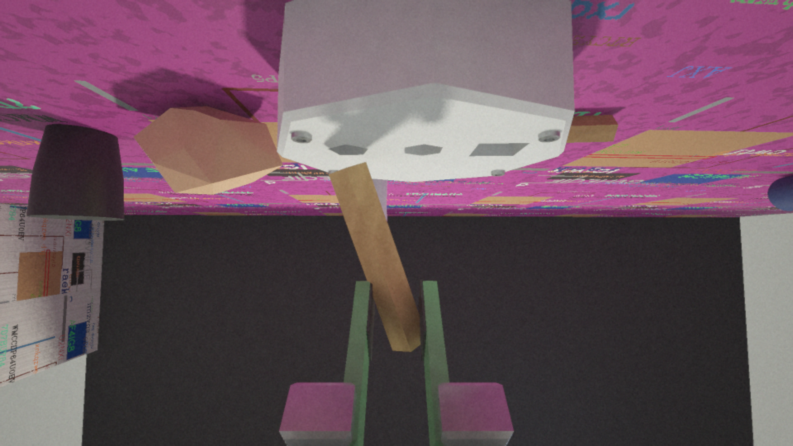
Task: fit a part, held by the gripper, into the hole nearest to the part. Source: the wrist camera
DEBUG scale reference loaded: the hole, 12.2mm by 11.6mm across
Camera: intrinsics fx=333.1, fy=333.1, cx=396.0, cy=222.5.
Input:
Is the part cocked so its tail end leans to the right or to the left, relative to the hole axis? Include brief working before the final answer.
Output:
Tip at (348, 168)
50 mm back along its center line: (400, 315)
If it were straight, that would be at (346, 335)
The difference has a component of 55.4 px to the right
At about 3.21 px/mm, that's 55.4 / 3.21 = 17.3 mm
Its tail end leans asin(17.3 / 50) = 20° that way, so its tip points to the left
=> right
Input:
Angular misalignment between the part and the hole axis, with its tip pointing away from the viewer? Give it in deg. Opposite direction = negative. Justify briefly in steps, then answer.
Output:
If it were straight, the part would be seen about 77° from end-on
It's seen about 87° from end-on
Its tail end leans 87 - 77 = 10° away from the viewer, so its tip points toward the viewer
=> -10
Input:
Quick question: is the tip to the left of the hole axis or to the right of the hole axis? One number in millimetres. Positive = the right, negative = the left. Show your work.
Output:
Tip at (348, 168), hole at (349, 150)
Gap along the axis ≈ 5.3 mm
Pushed straight in, it lands at (348, 151)
Its miss has a component of 0.9 px to the left
Scale that way ≈ 3.31 px/mm
Offset = 0.9 / 3.31 = 0.3 mm
=> -0.3
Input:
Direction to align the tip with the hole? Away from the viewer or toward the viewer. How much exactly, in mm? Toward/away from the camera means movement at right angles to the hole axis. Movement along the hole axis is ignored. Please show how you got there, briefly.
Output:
Tip at (348, 168), hole at (349, 150)
Gap along the axis ≈ 5.3 mm
Pushed straight in, it lands at (348, 151)
Its miss has a component of 0.6 px away from the viewer
Scale that way ≈ 0.89 px/mm
Offset = 0.6 / 0.89 = 0.7 mm
=> 0.7 mm toward
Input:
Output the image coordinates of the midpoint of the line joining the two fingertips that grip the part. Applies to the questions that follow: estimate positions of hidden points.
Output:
(396, 294)
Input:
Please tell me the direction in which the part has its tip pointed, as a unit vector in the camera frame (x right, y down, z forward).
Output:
[-0.32, -0.94, -0.14]
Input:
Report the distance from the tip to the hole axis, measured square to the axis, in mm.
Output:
0.7
